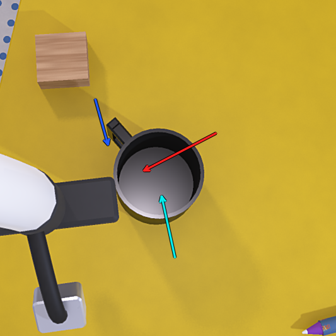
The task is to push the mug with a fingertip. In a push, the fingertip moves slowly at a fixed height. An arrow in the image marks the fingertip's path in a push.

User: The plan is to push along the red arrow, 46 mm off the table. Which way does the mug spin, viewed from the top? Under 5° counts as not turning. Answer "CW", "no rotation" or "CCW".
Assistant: CCW
